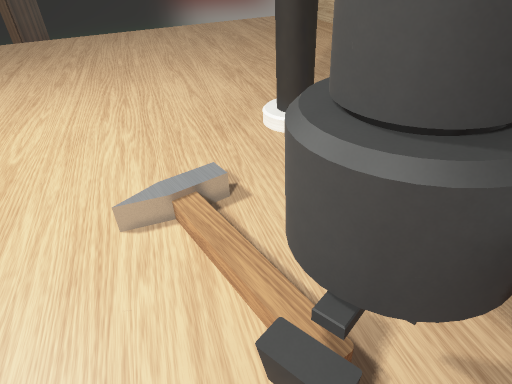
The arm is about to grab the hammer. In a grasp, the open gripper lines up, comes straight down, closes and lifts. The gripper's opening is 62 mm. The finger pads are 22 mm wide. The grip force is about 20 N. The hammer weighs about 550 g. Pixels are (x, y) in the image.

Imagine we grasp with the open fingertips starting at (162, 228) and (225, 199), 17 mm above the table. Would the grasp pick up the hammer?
Yes
